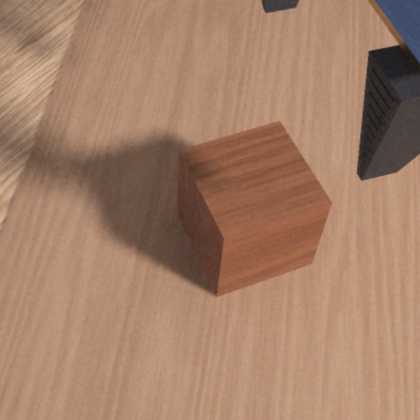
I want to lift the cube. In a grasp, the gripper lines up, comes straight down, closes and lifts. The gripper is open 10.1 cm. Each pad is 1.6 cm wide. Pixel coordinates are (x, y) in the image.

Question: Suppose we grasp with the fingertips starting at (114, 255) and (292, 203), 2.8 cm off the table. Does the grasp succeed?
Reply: No.
